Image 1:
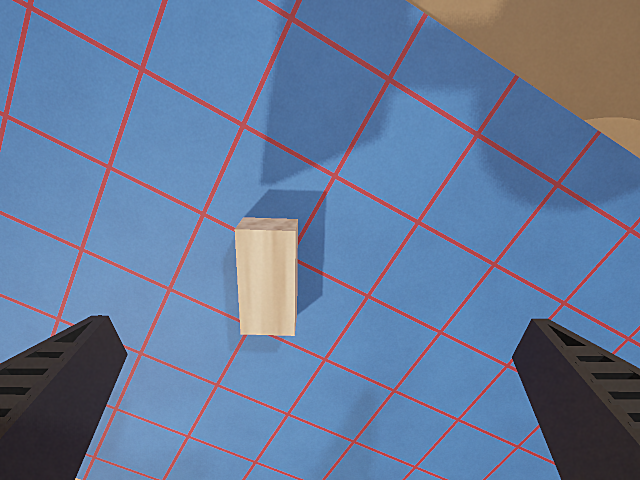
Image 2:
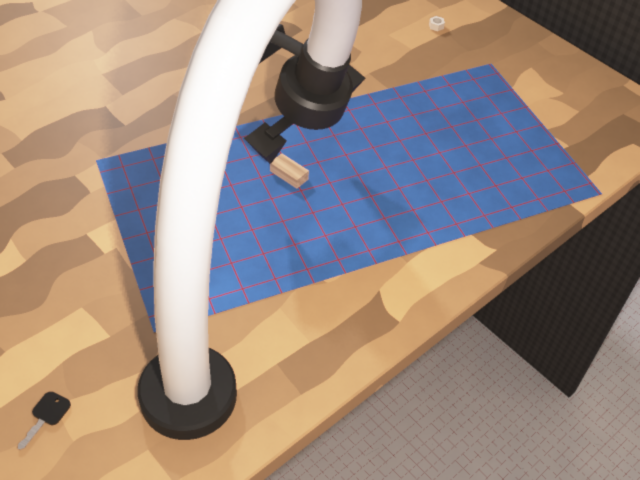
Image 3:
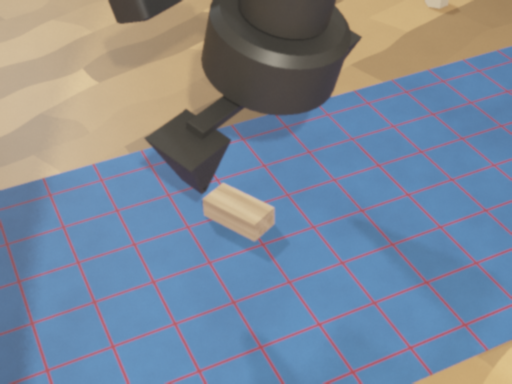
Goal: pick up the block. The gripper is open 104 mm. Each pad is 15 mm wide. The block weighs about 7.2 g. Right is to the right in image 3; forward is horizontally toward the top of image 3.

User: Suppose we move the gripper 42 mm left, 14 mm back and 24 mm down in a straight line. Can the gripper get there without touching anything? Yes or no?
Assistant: Yes
